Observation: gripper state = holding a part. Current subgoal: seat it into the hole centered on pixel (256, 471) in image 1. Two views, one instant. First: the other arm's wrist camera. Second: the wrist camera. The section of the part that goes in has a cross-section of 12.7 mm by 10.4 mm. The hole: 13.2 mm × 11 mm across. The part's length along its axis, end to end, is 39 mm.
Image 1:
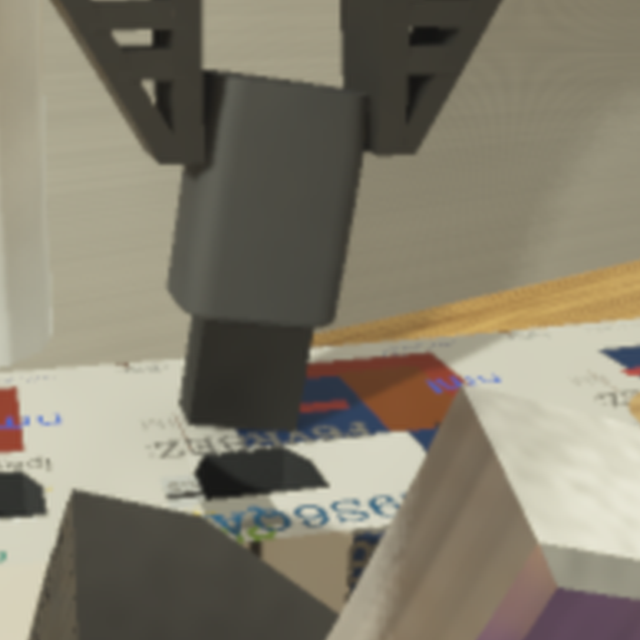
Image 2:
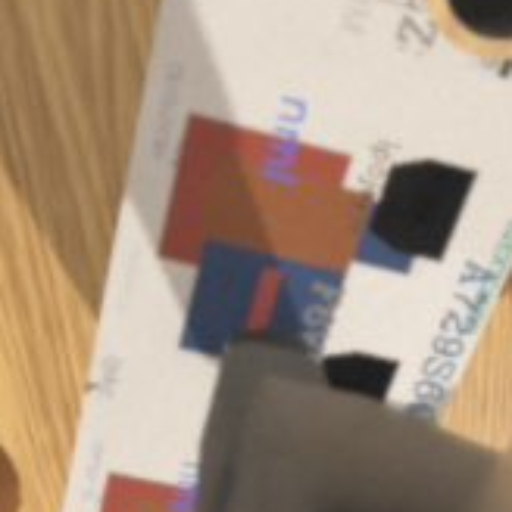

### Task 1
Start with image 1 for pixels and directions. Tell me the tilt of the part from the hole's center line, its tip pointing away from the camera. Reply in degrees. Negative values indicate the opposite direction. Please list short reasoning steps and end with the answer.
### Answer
If it were straight, the part would be seen about 67° from end-on
It's seen about 69° from end-on
Its back end leans 69 - 67 = 2° away from the camera, so its tip points towards the camera
So: -2
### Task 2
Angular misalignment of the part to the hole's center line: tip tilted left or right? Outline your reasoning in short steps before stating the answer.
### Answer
Tip at (232, 412)
30 mm back along its center line: (272, 159)
If it were straight, that would be at (230, 157)
The difference has a component of 41.8 px right
At about 9.09 px/mm, that's 41.8 / 9.09 = 4.6 mm
Its back end leans asin(4.6 / 30) = 9° that way, so its tip points left
So: left
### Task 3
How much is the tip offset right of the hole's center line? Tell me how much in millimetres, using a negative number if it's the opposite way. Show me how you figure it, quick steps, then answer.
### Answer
Tip at (232, 412), hole at (256, 471)
Gap along the axis ≈ 1.1 mm
Pushed straight in, it lands at (231, 421)
Its miss has a component of 24.6 px left
Scale that way ≈ 8.93 px/mm
Offset = 24.6 / 8.93 = 2.8 mm
So: -2.8
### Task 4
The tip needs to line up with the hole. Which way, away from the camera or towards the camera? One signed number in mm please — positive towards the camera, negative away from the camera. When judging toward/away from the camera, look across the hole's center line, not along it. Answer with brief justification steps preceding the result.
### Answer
Image 1: tip at (232, 412), hole at (256, 471)
Image 2: tip at (257, 369), hole at (350, 389)
Let g be the gap along the axis, d the offset away from image 1's camera, and s the offset to the right in image 1
s ≈ -2.8 mm
In image 1 it looks 6.9 mm out along the axis: 0.9 g + 0.44 d + 0.01 s = 6.9
In image 2 it looks -12.4 mm across the axis (right is positive): -0.79 d + 0.62 s = -12.4
Solving: g = 1.1 mm, d = 13.5 mm
So: 13.5
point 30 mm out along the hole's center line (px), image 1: (257, 190)
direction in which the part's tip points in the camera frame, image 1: [-0.12, 0.95, 0.28]
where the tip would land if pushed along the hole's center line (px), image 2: (258, 365)
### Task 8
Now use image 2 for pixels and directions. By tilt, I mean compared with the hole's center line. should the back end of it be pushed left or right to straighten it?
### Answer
left
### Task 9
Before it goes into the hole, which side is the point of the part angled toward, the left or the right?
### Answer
It's angled toward the left.
